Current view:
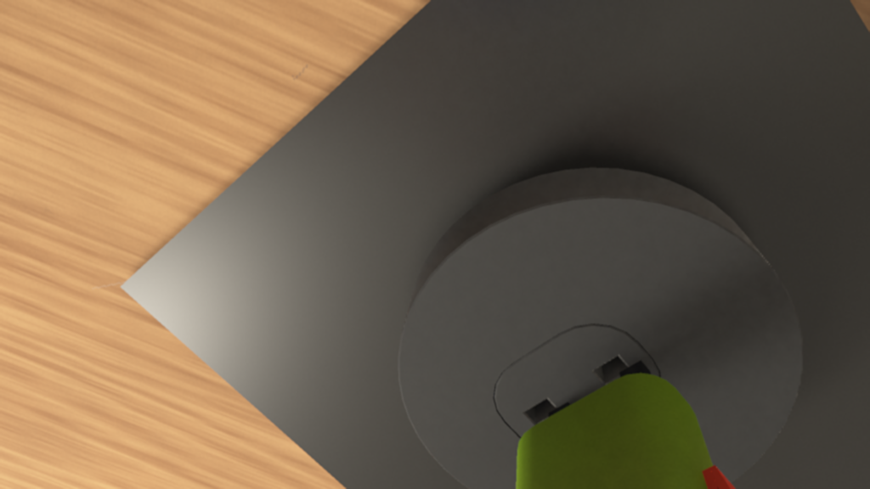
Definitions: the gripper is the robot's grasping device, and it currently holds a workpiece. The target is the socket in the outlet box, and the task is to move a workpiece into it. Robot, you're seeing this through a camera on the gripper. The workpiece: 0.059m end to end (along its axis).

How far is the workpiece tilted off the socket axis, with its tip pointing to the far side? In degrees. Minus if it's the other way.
1

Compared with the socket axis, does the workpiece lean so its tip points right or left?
Right

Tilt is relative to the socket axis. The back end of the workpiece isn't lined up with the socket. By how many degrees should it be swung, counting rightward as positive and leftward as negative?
+2°

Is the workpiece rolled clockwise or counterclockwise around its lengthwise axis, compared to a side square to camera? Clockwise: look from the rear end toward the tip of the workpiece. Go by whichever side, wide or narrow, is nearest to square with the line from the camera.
Counterclockwise

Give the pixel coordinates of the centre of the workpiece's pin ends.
(597, 391)

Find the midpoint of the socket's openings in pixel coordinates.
(575, 391)

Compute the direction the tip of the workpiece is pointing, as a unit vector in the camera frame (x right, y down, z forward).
[0.13, -0.41, 0.90]

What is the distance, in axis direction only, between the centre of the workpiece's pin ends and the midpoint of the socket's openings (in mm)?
0.5 mm

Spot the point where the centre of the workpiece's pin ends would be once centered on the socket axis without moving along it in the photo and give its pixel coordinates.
(576, 393)
